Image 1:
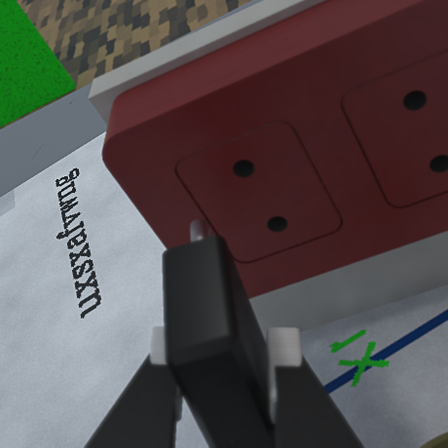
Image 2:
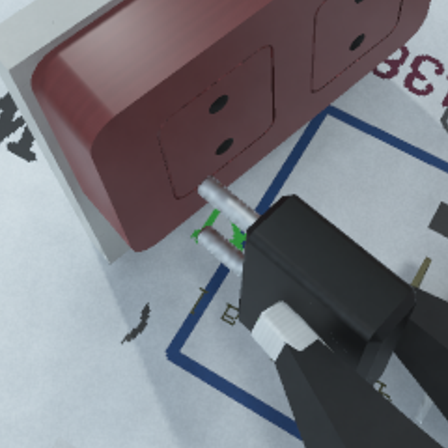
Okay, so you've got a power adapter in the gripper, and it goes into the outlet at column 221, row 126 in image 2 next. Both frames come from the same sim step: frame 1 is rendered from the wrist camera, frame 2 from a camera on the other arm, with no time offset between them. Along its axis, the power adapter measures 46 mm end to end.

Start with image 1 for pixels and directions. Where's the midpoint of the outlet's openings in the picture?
[261, 197]

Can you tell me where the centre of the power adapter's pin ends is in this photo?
[212, 256]

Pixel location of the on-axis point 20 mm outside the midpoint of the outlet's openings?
[265, 256]

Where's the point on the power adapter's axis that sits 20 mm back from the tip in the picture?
[219, 316]

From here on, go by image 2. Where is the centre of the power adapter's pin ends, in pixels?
[203, 208]

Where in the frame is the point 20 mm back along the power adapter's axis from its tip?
[276, 270]

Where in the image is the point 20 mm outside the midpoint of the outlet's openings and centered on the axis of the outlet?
[285, 191]

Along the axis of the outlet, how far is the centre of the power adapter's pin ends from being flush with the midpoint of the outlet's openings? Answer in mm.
11 mm

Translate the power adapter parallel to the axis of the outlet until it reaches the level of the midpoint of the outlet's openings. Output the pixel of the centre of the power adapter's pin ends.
[170, 173]

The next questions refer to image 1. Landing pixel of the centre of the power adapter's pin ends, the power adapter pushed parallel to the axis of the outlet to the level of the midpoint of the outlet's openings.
[212, 225]

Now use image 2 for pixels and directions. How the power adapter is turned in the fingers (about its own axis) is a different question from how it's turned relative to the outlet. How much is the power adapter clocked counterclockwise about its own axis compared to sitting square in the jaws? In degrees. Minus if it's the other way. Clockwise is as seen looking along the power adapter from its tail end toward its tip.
17

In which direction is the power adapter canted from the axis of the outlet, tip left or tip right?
Left

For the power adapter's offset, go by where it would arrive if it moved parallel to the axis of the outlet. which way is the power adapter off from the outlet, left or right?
left

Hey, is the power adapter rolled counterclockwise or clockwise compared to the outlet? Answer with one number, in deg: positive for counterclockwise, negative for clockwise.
-10

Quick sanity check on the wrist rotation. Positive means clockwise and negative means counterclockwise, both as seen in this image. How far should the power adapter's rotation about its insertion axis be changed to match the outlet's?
-10°

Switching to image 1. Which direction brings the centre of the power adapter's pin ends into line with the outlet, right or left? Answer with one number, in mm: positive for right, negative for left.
12

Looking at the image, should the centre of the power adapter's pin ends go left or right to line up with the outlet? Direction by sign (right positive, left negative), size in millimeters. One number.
12

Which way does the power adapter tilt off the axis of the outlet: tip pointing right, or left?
Left

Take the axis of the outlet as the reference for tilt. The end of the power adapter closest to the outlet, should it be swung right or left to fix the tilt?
It should be swung right.
